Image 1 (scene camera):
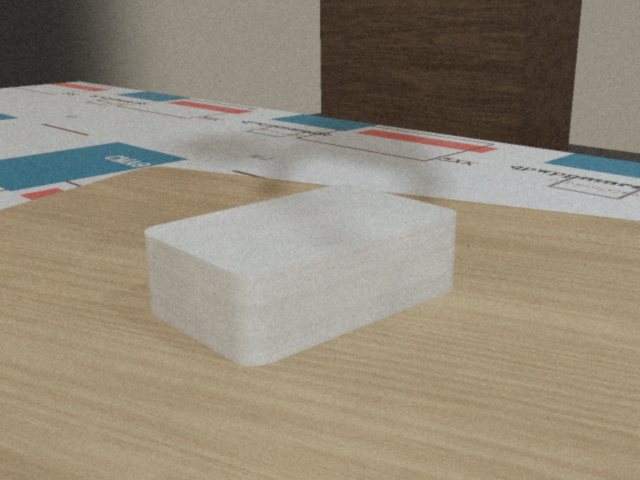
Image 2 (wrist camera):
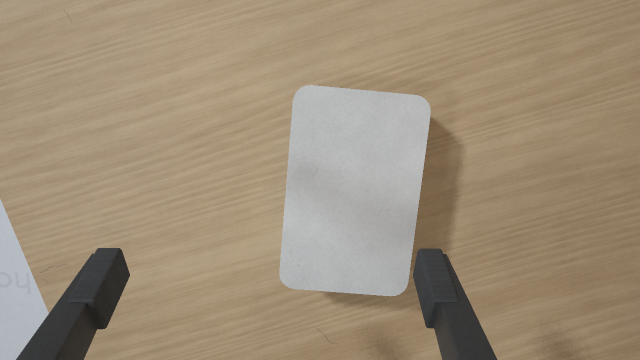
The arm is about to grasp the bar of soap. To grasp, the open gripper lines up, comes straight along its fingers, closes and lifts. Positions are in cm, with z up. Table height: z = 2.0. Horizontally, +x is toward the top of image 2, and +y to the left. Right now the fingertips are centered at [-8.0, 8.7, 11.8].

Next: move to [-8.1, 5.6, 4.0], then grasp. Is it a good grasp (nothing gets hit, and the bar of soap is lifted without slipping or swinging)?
Yes.

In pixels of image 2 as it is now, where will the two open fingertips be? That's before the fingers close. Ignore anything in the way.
[267, 201] and [442, 202]
